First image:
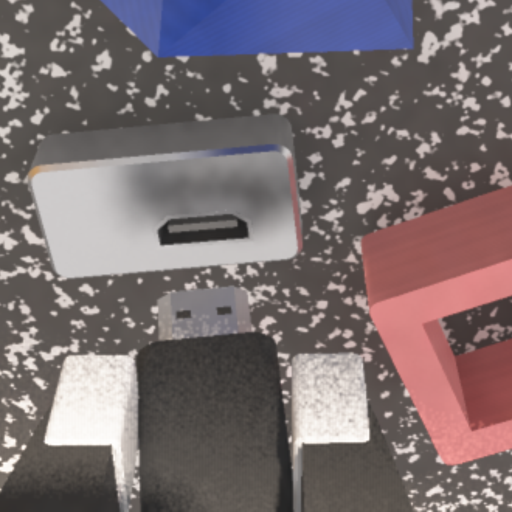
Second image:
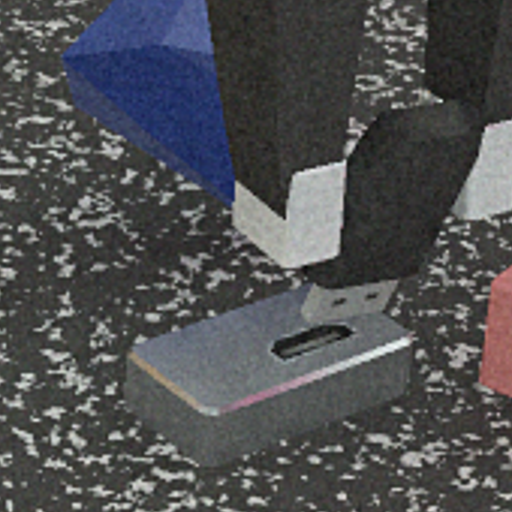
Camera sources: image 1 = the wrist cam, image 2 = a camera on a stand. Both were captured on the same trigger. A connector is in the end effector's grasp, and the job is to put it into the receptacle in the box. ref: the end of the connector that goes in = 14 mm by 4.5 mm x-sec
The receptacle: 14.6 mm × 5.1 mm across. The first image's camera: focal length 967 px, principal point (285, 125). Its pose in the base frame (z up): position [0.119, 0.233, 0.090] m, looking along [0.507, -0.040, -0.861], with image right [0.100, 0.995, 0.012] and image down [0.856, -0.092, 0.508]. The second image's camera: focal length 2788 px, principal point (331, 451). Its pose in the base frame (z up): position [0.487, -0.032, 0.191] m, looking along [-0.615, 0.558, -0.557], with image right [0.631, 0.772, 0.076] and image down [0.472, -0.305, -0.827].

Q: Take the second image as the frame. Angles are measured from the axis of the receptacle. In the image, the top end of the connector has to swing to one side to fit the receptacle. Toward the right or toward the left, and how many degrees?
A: Toward the left, 16°
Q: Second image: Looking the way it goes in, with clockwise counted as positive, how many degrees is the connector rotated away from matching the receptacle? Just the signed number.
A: +6
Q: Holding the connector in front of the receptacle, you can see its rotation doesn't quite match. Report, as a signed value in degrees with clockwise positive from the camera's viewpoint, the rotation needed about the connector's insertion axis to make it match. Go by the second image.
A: -6 degrees
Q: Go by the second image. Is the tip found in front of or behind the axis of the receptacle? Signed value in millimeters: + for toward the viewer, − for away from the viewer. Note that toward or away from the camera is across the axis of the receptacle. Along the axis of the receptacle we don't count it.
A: +4.7
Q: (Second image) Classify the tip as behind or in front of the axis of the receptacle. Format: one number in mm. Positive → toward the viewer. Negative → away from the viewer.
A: +4.7
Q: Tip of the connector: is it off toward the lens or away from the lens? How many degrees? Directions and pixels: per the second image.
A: Away from the lens, 12°
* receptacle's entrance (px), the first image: (202, 229)
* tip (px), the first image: (202, 295)
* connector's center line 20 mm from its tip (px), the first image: (211, 417)
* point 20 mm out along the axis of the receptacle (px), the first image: (193, 312)
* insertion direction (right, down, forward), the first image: [-0.01, -0.51, 0.86]
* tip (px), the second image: (338, 307)
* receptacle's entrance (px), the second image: (310, 340)
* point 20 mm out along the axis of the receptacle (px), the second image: (320, 227)
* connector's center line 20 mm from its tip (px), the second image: (385, 215)
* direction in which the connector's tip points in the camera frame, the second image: [-0.34, 0.64, 0.69]
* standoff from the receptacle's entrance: 9.1 mm
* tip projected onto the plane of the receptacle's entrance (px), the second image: (333, 358)
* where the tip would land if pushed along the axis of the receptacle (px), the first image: (206, 259)
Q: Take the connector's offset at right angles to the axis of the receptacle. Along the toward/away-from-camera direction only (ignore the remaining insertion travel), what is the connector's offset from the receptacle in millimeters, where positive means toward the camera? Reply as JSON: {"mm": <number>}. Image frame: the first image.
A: {"mm": -6.0}
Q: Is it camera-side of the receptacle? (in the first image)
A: No.
